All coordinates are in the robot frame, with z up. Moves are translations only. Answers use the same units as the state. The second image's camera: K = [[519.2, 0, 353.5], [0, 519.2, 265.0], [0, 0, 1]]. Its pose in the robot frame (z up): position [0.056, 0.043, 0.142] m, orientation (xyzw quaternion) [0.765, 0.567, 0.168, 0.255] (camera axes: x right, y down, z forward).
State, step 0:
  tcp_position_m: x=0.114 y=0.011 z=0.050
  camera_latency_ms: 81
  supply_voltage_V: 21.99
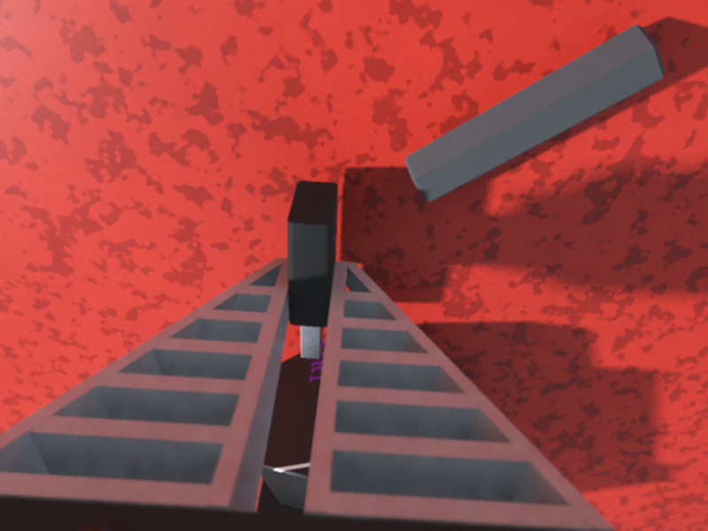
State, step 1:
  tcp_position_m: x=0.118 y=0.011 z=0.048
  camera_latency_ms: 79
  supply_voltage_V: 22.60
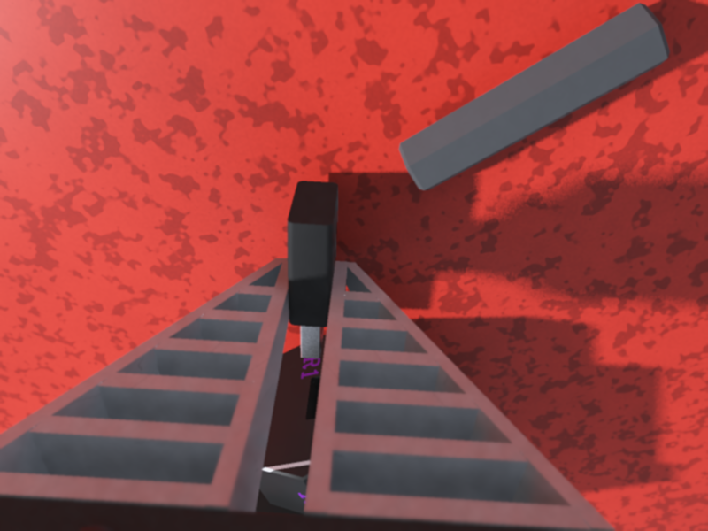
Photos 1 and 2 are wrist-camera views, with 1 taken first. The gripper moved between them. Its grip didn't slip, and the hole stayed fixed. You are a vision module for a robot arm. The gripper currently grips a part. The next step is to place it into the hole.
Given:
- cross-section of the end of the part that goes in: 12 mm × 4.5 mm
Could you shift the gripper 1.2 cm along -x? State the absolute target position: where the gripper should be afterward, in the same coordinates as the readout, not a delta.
x=0.106 y=0.011 z=0.048
